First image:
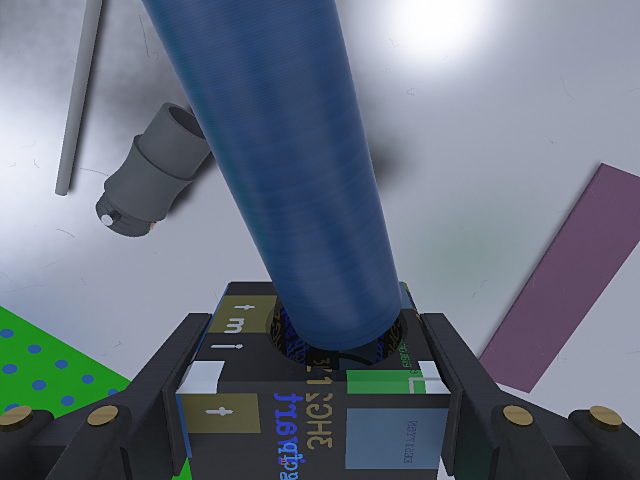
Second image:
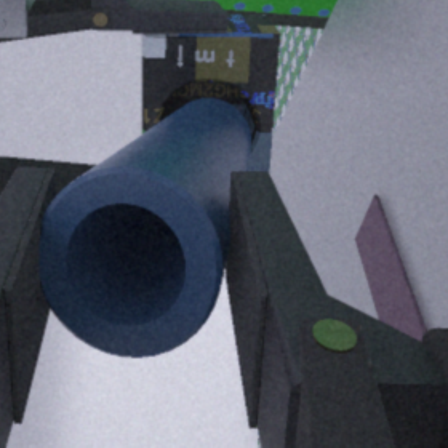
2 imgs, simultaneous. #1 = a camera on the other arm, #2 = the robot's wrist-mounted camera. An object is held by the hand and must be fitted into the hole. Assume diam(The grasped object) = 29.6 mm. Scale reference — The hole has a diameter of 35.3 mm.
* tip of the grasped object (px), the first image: (345, 304)
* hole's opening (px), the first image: (336, 320)
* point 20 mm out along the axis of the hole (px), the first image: (337, 253)
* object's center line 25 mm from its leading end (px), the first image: (319, 227)
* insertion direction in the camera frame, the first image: [0.00, 0.92, 0.38]
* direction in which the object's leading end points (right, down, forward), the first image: [0.27, 0.80, 0.53]
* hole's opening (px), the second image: (208, 127)
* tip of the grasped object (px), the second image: (208, 139)
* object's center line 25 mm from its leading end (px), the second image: (200, 152)
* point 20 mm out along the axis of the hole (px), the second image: (212, 152)
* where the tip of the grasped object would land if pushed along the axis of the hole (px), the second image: (207, 133)
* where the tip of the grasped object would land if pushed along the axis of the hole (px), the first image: (345, 320)

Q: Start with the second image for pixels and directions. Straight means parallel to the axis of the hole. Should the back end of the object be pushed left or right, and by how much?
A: Right, 7°

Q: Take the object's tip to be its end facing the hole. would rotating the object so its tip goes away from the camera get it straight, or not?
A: no

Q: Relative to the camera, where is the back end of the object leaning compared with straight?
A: Toward the camera

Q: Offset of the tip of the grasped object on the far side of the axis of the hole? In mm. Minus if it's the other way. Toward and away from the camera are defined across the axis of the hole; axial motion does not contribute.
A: +2.4

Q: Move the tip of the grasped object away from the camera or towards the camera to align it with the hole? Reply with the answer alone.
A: towards

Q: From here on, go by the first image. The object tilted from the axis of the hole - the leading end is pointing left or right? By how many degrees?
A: 15° right

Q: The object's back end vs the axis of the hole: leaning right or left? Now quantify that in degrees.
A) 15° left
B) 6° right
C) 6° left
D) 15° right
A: A

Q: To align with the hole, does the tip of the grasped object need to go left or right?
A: left
